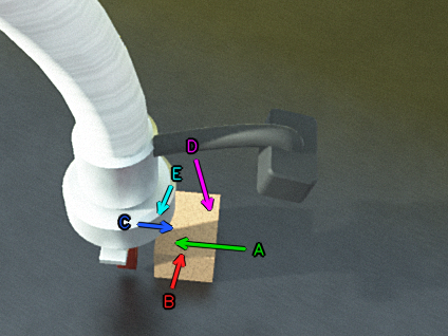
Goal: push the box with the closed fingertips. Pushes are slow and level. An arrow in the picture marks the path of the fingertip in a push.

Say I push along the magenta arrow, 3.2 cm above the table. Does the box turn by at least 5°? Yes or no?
Yes
